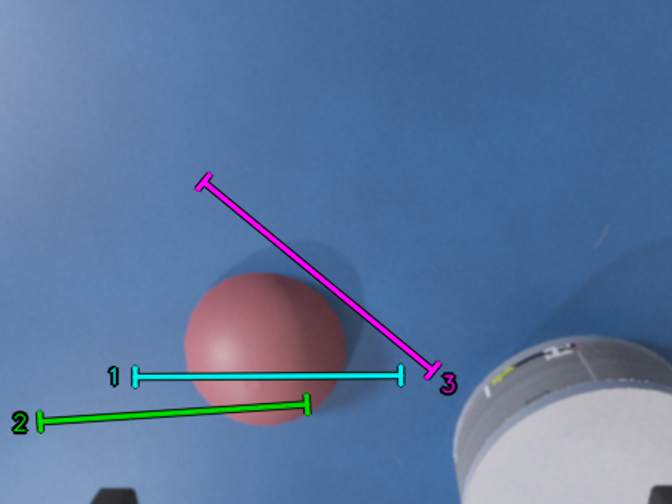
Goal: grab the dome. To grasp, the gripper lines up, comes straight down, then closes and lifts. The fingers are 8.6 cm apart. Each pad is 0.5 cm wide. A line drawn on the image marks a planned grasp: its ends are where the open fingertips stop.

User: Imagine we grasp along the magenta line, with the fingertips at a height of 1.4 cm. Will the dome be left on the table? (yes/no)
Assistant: yes
